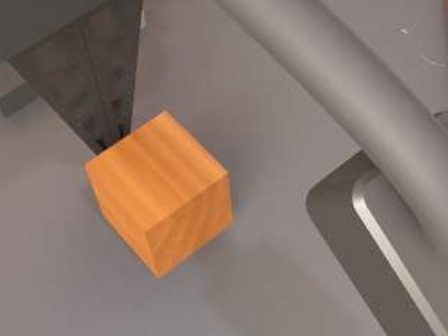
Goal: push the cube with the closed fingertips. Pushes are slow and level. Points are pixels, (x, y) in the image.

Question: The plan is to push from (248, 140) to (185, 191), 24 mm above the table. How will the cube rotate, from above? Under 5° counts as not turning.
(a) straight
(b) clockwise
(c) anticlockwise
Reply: b
